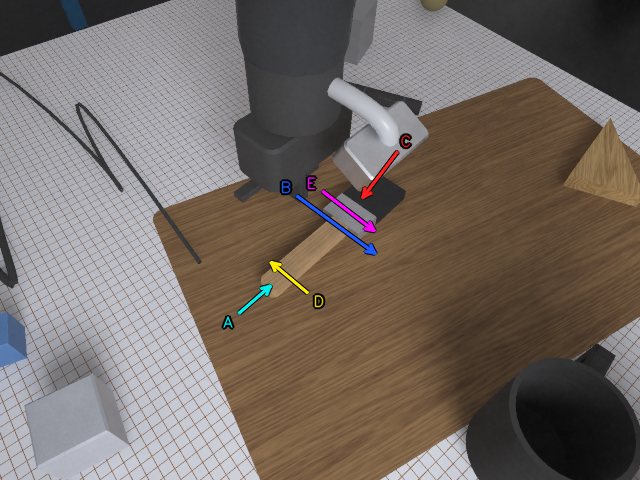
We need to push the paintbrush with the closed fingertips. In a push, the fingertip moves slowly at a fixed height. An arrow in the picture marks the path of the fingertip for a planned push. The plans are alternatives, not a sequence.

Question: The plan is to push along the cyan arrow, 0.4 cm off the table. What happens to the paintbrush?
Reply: It slides along with almost no turn.

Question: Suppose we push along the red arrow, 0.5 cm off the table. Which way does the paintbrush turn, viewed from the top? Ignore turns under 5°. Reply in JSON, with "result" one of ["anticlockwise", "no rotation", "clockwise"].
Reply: {"result": "no rotation"}
